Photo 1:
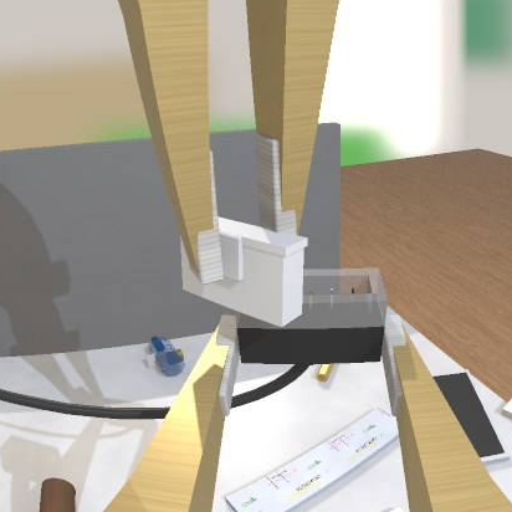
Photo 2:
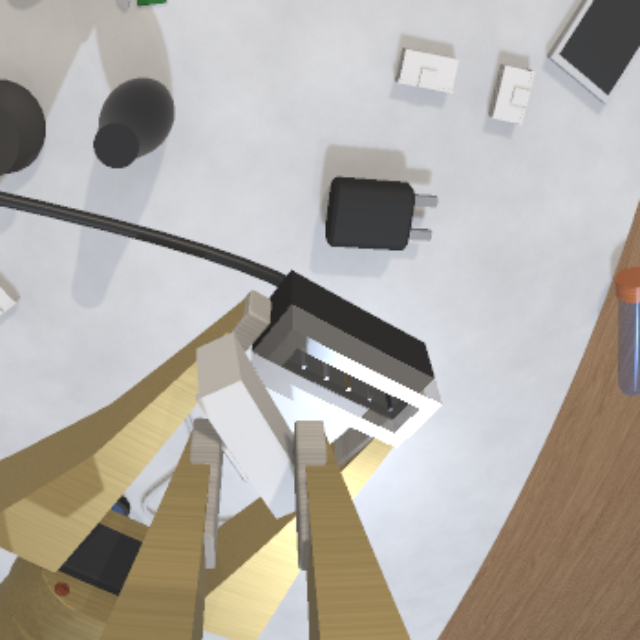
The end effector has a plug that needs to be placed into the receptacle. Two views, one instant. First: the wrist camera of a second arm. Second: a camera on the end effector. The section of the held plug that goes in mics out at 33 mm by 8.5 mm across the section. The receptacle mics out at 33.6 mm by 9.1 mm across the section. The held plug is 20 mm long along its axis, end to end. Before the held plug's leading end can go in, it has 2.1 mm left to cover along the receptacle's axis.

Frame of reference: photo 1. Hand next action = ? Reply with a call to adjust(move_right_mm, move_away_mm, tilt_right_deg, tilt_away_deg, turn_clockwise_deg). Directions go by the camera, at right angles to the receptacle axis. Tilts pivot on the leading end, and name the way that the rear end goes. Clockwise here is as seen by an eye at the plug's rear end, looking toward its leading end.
adjust(19.4, 9.7, -3, -12, -32)
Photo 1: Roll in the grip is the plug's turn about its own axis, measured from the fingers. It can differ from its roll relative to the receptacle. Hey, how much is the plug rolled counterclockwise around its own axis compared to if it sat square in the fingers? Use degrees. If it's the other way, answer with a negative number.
26
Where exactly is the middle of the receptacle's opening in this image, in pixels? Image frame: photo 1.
[310, 285]
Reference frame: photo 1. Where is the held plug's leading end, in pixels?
[238, 302]
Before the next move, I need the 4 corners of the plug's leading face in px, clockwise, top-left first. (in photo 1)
[182, 290], [204, 281], [301, 314], [282, 328]
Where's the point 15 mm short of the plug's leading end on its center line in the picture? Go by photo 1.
[238, 248]
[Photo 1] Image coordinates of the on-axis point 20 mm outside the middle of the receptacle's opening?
[310, 222]
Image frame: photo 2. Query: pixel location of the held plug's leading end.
[249, 397]
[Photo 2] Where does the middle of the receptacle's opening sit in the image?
[349, 394]
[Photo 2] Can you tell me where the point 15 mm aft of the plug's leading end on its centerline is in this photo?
[256, 439]
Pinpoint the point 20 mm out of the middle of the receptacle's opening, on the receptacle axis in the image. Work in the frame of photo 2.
[356, 460]
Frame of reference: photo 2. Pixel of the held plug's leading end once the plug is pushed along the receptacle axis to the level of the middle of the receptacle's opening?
[249, 391]
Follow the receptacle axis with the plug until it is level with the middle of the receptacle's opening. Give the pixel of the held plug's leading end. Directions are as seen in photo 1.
[239, 309]
